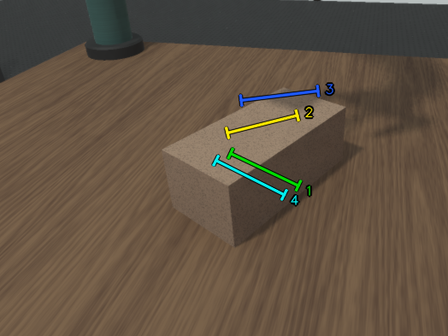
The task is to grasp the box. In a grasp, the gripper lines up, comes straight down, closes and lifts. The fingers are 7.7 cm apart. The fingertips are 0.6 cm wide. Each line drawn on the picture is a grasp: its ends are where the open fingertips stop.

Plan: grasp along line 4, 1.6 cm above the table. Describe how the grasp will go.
It's held firmly, and lifts cleanly.
